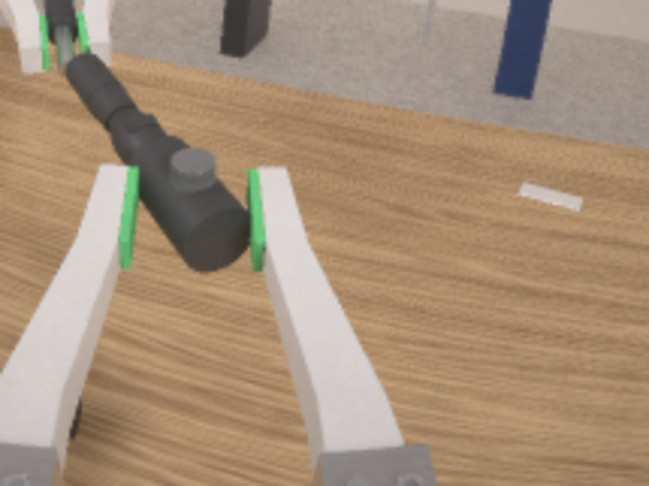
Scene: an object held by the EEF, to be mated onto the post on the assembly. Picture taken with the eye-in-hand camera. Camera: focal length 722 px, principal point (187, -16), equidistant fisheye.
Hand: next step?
Tilt the object's rear end 14° to the left, pivoting on its leading end. Move the object 5 mm to the left. Then push it straight on.
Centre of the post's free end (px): (67, 70)
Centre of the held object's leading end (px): (83, 69)
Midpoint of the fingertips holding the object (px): (193, 182)
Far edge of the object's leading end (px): (86, 86)
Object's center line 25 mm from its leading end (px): (112, 106)
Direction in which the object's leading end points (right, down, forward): [-0.45, -0.33, 0.83]
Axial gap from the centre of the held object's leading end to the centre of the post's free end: 2 mm
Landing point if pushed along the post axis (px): (83, 67)
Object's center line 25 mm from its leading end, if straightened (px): (91, 109)
